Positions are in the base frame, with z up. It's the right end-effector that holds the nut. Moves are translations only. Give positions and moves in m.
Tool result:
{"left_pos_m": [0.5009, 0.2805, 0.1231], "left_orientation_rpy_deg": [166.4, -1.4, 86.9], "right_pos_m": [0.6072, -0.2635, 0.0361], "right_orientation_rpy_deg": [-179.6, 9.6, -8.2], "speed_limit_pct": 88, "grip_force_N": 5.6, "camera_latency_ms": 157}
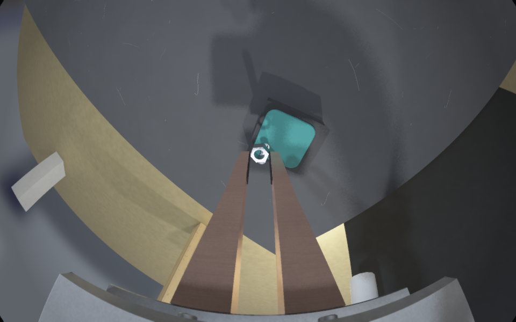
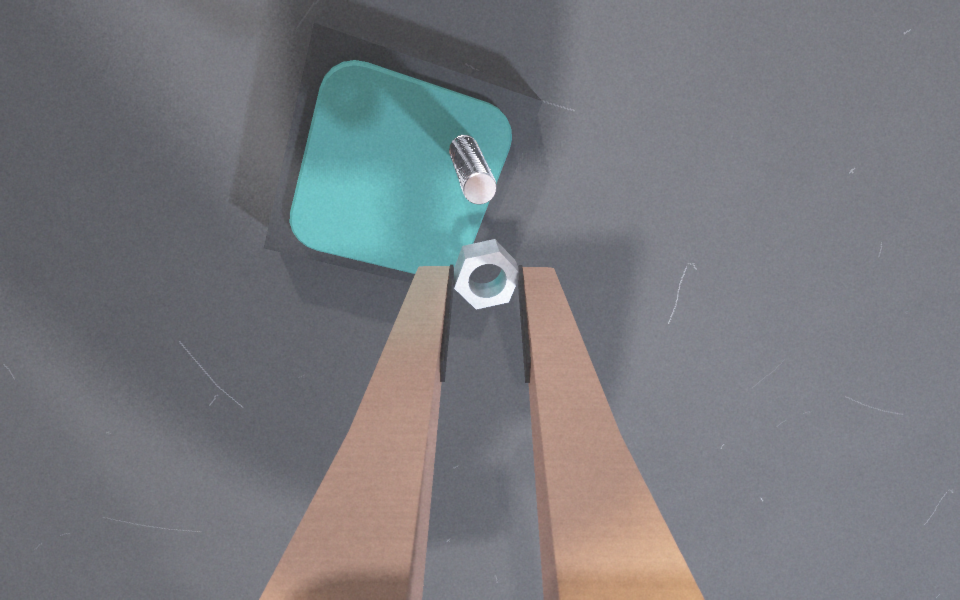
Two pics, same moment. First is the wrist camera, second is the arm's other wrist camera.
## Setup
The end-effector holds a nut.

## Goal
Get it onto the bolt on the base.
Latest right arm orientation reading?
[-179.6, 9.6, -8.2]
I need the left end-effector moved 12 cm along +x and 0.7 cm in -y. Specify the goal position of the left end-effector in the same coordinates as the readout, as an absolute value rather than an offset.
[0.6209, 0.2735, 0.1231]
